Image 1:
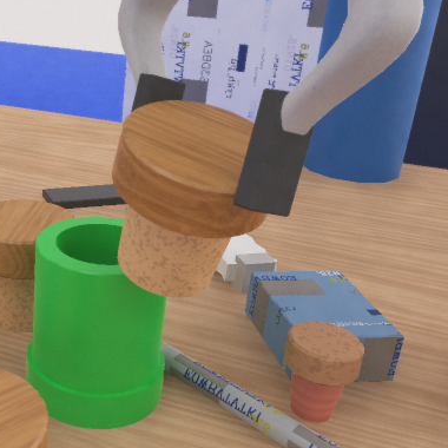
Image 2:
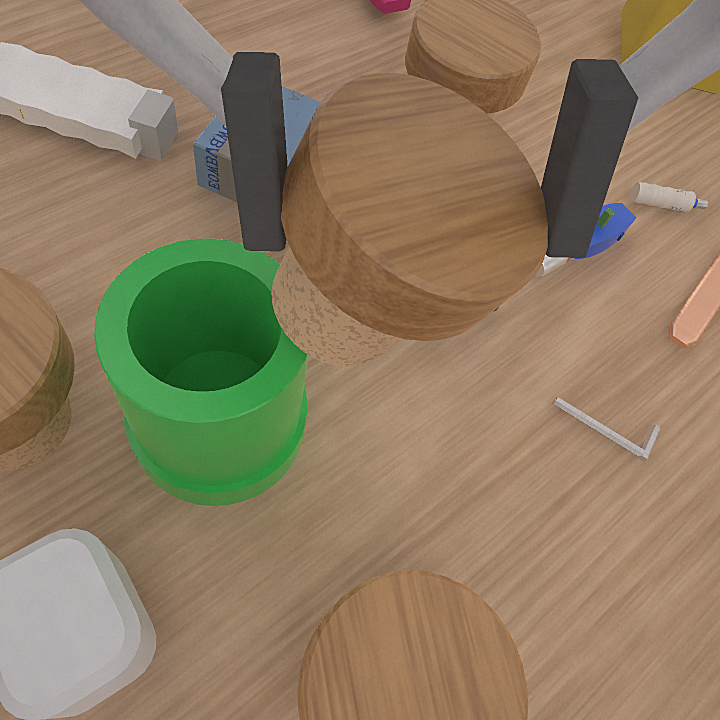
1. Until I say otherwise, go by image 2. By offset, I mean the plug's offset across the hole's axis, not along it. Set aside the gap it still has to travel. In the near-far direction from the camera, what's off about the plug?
It's too far from the camera.
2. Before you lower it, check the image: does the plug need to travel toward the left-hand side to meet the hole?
Yes
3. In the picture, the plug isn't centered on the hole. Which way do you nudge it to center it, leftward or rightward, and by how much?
Leftward, 28.5 mm
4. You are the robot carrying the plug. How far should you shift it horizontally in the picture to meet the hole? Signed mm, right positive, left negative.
-28.5 mm
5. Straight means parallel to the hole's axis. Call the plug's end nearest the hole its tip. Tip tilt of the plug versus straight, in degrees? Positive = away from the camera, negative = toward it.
+2°
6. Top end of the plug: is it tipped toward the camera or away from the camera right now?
toward
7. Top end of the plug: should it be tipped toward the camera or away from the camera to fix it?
away
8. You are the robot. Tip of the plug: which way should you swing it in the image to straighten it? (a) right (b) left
a
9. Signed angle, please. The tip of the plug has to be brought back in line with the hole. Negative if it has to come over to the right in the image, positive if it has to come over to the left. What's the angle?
-16°
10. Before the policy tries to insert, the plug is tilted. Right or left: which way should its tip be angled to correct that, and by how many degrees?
Right, 16 degrees
